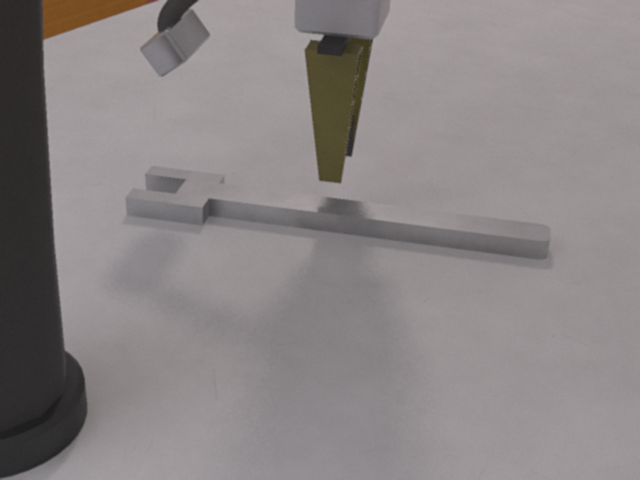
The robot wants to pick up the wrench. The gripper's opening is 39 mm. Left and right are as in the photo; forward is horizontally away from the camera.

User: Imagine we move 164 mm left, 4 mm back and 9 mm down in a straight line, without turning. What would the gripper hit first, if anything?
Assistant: Nothing
